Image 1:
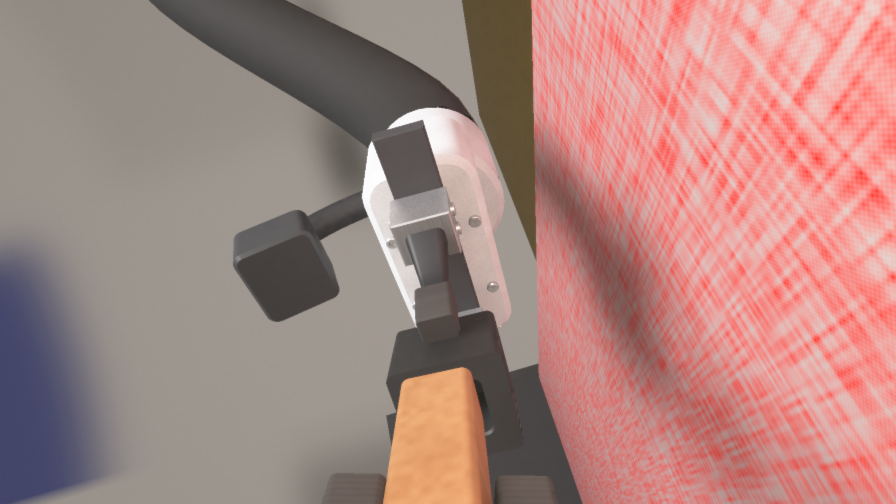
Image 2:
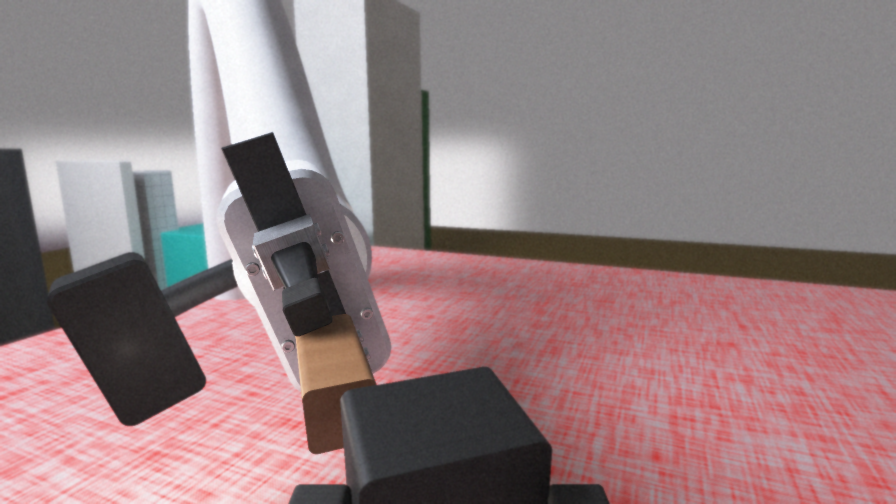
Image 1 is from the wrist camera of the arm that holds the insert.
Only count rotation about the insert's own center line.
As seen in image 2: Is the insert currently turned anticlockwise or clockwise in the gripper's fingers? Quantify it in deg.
clockwise, 14.7 deg
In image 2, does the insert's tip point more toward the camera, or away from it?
toward
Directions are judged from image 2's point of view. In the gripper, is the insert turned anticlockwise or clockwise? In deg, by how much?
clockwise, 14.7 deg
